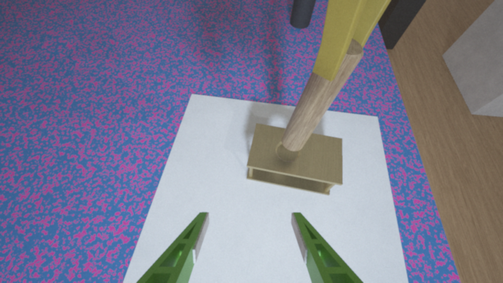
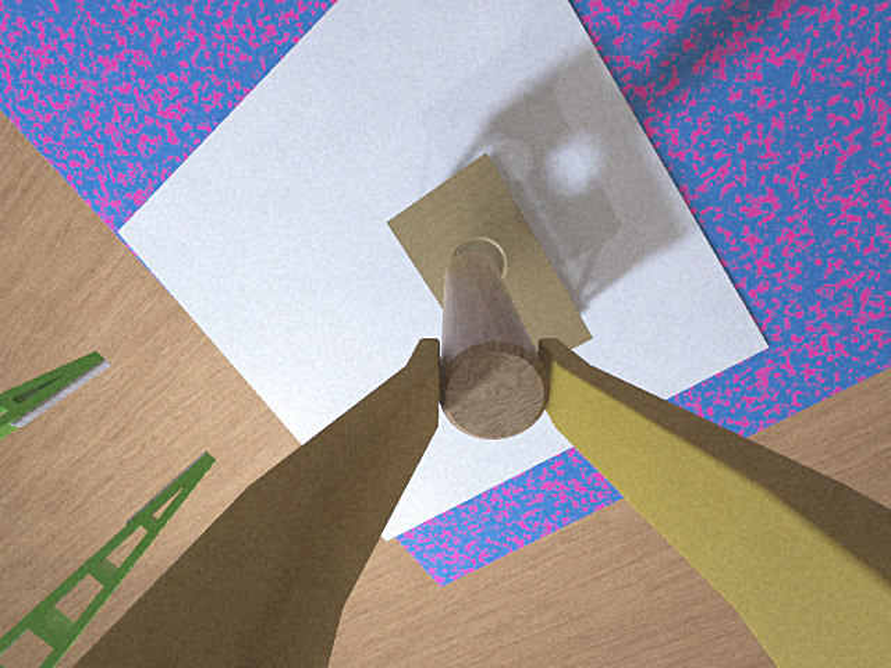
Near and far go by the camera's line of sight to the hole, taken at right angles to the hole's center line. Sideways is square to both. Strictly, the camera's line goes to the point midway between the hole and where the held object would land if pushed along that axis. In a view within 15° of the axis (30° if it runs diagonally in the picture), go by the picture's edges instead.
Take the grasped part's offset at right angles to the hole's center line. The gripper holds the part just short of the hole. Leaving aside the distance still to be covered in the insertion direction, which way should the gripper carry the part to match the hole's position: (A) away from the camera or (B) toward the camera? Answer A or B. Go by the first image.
A
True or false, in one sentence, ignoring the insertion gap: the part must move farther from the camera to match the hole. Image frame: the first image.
True, it must move farther from the camera.
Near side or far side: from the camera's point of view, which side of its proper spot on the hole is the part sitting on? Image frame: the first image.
Near side
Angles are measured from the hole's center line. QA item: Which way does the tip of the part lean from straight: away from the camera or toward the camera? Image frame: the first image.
The tip leans 6° toward the camera.
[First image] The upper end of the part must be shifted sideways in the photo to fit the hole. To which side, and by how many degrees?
Left, 5°
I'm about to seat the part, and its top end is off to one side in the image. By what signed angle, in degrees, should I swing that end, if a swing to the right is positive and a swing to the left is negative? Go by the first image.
-5°
